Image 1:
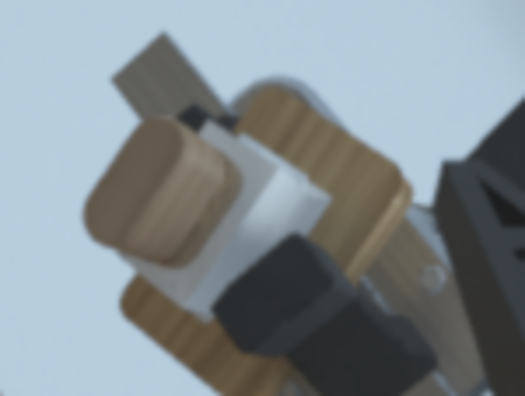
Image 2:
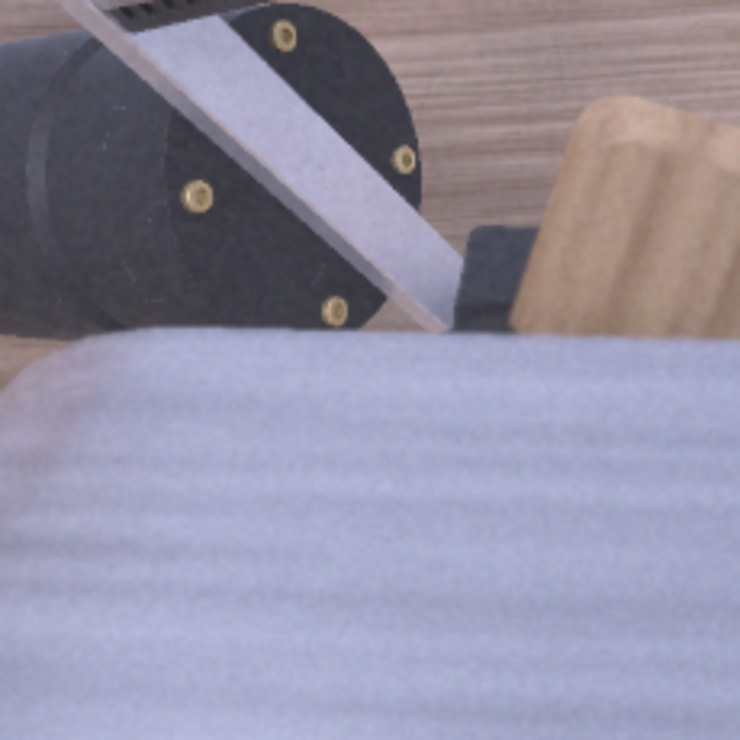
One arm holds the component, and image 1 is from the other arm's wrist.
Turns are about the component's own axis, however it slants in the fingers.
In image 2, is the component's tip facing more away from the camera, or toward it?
away

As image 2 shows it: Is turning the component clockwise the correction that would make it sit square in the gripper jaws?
no

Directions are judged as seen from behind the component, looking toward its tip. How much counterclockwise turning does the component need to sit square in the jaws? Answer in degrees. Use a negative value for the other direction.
16

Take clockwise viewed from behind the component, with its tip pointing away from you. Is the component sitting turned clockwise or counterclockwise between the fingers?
clockwise

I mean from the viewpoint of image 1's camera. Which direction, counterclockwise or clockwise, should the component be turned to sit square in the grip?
clockwise
